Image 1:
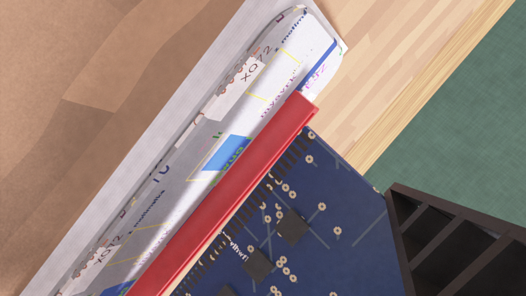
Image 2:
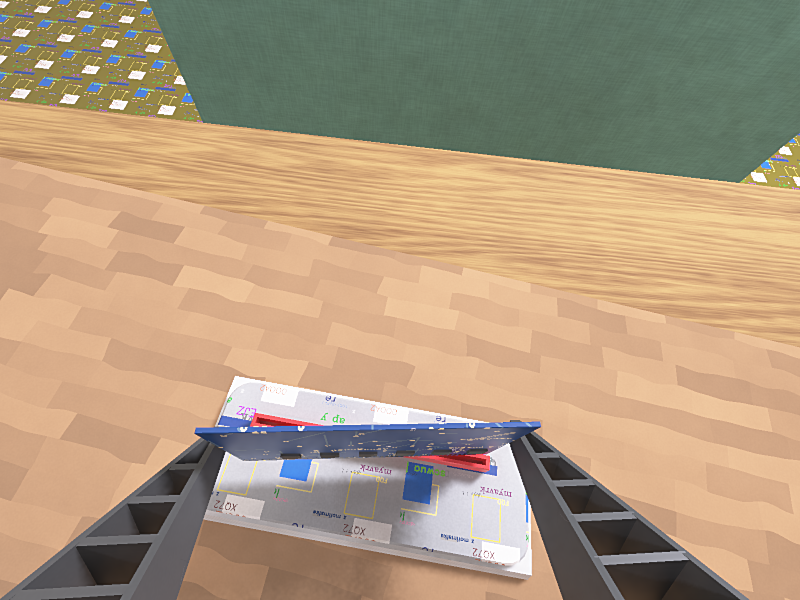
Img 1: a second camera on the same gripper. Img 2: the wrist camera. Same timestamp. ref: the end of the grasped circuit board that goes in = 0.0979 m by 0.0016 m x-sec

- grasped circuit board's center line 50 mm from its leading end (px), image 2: (376, 429)
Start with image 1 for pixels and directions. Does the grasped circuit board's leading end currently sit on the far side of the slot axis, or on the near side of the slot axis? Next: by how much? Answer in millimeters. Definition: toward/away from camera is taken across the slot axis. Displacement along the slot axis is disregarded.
near side, 5 mm
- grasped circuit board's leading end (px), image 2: (369, 455)
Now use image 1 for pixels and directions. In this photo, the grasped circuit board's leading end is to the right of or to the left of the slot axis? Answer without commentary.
left
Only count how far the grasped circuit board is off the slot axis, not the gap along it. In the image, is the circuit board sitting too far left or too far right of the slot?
Left
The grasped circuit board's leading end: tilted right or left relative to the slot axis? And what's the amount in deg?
right, 1°
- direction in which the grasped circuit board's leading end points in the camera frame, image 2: [-0.11, 0.50, 0.86]
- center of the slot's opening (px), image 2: (370, 441)
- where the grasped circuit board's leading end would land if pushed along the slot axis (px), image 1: (186, 254)
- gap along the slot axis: 4 mm
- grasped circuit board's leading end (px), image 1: (194, 264)
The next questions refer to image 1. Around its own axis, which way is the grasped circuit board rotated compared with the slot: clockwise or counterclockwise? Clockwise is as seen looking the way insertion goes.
counterclockwise
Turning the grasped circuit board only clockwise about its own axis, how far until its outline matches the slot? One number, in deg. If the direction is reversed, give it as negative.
11
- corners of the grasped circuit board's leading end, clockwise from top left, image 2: (250, 456), (479, 450), (480, 454), (250, 461)
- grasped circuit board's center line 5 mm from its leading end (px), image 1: (207, 278)
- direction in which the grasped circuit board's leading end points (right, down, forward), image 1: [-0.69, -0.67, 0.28]
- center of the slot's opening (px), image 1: (198, 249)
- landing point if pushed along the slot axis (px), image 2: (369, 456)
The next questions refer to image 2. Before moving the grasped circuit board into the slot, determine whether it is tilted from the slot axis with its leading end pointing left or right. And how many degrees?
left, 1°
